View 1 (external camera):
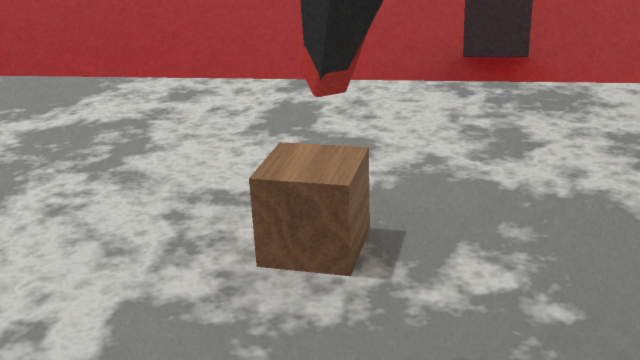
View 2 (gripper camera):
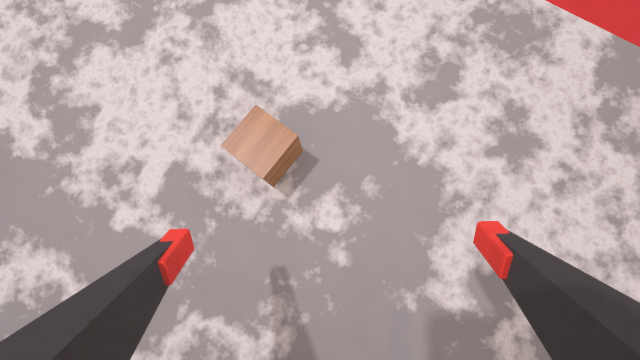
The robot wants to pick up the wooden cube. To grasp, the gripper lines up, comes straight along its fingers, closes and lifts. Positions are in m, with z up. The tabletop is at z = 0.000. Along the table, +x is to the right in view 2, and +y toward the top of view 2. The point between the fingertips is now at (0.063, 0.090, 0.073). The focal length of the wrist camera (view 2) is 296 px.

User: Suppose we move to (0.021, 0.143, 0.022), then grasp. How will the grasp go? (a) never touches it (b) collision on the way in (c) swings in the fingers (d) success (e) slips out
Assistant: d

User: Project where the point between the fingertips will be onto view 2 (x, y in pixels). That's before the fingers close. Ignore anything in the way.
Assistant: (257, 143)

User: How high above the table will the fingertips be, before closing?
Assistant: 0.022 m

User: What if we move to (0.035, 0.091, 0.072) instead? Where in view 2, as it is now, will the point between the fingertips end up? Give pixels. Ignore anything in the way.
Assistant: (257, 232)

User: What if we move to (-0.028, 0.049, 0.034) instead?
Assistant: (145, 320)

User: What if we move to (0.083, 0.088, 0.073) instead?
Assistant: (383, 242)

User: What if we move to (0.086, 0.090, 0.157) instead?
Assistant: (581, 238)
